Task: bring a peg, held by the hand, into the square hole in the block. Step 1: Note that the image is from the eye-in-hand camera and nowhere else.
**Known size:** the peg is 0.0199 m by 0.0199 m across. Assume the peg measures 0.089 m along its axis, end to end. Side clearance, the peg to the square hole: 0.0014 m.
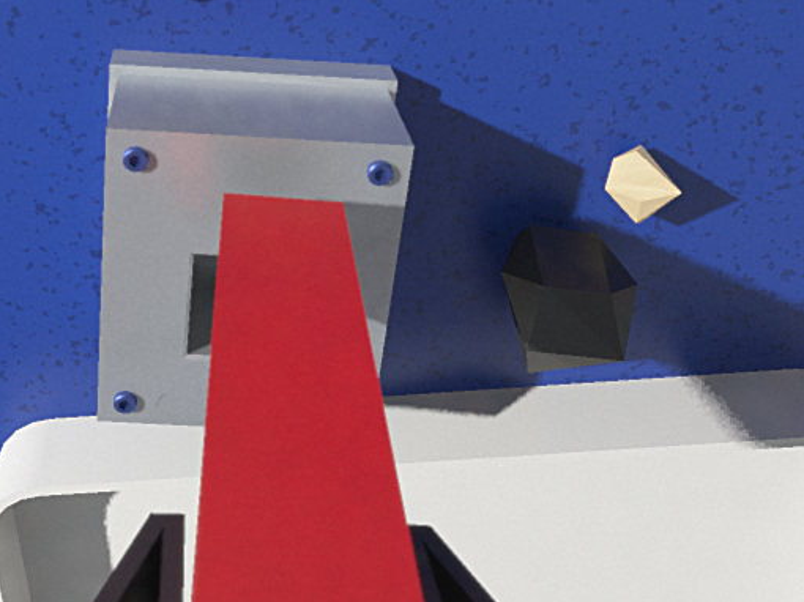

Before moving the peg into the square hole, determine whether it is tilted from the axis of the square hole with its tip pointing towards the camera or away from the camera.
away

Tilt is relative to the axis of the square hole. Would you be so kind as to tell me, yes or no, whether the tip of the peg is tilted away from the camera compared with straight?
Yes

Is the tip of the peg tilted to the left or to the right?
The tip is tilted to the right.

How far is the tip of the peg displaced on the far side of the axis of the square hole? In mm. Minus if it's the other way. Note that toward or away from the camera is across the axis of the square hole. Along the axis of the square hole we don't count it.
-21.6

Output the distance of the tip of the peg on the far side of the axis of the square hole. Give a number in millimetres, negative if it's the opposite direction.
-21.6

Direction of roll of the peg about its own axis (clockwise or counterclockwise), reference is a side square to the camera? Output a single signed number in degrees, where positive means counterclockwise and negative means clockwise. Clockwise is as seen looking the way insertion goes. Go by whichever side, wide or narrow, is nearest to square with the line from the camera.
-7

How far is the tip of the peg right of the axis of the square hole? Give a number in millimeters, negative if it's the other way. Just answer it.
6.3

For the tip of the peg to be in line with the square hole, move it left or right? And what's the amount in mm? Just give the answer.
left, 6.3 mm
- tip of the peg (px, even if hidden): (278, 247)
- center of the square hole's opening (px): (249, 310)
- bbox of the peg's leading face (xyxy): [223, 196, 334, 297]
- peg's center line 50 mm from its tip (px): (287, 459)
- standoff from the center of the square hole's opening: 12.5 mm
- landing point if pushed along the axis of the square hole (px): (272, 208)
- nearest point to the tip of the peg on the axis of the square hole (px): (252, 355)
